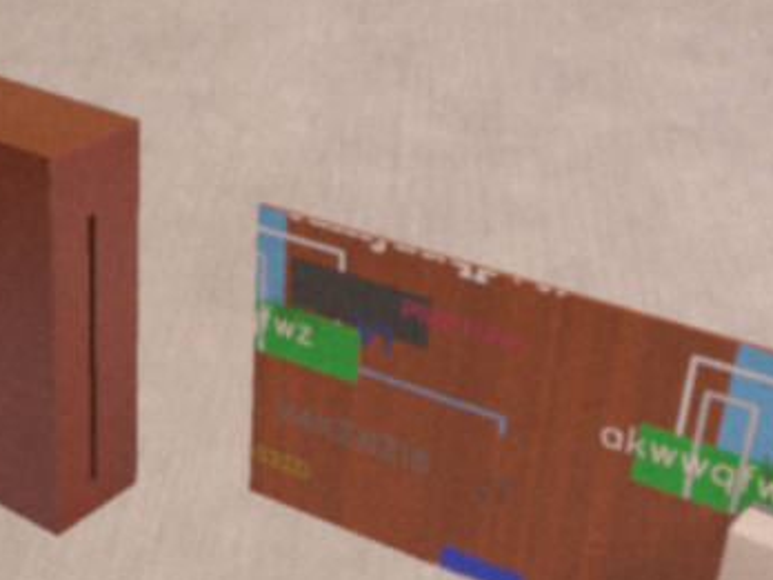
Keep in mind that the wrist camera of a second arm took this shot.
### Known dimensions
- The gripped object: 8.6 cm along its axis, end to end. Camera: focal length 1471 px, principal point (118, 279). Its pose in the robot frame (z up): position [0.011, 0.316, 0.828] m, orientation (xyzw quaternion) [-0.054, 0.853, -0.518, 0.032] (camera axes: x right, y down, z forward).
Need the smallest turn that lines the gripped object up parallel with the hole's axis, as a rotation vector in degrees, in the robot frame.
[0, 0, -5]

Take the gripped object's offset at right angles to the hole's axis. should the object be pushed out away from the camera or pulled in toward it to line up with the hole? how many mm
pushed out away from the camera, 9 mm

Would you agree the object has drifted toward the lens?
Yes

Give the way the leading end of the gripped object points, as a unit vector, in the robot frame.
[0.88, -0.48, 0.00]

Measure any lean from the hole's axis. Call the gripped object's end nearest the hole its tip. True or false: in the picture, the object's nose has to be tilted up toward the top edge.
True

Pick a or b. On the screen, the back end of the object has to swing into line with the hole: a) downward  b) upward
a

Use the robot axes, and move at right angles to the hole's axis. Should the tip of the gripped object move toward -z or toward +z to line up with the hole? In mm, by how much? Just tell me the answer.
14 mm -z

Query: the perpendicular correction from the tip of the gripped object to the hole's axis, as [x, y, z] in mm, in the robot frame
[-0.5, -0.8, -14.1]

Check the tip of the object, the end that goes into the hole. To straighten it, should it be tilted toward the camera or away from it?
Away from it

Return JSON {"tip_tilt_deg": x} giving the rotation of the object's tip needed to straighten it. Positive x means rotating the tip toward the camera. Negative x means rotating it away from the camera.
{"tip_tilt_deg": -4}

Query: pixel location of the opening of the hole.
(92, 354)

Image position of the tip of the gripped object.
(254, 354)

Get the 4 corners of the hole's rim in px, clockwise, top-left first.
(87, 219), (95, 216), (96, 476), (90, 480)

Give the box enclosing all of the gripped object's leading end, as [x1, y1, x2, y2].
[248, 210, 260, 483]

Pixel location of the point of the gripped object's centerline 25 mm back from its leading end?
(395, 403)

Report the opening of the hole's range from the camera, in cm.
26.4 cm

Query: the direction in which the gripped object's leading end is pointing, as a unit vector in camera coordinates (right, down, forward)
[-0.81, -0.27, 0.52]

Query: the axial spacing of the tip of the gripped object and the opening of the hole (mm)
36

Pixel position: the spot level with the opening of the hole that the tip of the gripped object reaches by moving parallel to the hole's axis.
(88, 286)
